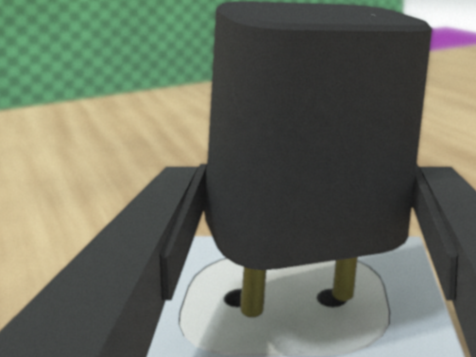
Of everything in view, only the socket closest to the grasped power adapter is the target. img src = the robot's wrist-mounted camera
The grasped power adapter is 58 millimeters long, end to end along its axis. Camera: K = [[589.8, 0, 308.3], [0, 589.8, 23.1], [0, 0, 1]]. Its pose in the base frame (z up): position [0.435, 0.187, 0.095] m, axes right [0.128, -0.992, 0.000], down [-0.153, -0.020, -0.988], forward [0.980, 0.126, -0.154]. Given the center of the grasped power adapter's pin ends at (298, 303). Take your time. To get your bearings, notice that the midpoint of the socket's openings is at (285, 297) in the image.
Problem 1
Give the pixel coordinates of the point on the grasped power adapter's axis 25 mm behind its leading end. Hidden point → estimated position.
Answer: (309, 182)

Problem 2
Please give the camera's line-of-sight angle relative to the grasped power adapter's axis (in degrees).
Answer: 56°

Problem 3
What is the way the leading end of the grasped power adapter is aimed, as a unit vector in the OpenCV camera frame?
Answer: [-0.08, 0.98, 0.16]

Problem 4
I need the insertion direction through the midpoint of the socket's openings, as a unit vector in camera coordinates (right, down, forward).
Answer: [0.00, 0.99, 0.15]

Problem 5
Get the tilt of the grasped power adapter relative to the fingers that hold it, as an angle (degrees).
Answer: 91°

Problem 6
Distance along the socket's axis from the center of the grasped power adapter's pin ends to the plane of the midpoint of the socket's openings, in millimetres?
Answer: 2.3 mm

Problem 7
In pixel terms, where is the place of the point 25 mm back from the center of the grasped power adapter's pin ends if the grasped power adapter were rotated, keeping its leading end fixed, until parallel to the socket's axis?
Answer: (298, 182)

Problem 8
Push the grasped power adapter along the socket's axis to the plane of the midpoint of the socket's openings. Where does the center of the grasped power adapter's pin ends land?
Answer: (298, 314)

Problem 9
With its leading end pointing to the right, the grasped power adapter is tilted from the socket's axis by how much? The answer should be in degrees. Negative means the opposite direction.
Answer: -5

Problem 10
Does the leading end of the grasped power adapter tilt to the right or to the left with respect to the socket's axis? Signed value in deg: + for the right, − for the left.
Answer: -5

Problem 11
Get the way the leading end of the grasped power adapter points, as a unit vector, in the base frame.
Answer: [-0.01, 0.08, -1.00]

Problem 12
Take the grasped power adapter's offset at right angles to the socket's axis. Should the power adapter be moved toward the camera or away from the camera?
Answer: away from the camera

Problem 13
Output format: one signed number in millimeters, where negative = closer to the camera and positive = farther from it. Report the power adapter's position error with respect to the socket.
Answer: -5.5

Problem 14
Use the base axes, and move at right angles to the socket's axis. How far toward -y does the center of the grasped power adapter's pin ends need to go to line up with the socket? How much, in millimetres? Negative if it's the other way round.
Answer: -3.4

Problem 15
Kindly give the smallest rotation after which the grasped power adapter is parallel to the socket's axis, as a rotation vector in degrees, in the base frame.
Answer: [-5, 0, 0]

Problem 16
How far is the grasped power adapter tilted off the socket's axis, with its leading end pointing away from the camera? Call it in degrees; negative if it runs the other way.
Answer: 0

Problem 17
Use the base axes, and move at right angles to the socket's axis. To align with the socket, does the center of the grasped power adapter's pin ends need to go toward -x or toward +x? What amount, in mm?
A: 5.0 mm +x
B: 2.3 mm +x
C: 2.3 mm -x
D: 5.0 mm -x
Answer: A

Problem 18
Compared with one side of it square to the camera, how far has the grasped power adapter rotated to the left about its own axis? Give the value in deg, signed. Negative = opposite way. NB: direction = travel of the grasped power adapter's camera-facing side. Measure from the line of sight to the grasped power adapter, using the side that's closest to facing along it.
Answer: -24

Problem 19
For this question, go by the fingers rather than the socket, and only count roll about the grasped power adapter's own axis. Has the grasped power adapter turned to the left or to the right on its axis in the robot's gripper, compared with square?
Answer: right

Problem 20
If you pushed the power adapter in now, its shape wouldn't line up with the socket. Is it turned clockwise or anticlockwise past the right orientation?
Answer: It's turned anticlockwise past it.

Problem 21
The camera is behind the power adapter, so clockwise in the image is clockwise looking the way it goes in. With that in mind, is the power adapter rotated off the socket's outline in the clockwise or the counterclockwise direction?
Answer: It's rotated off in the counterclockwise direction.
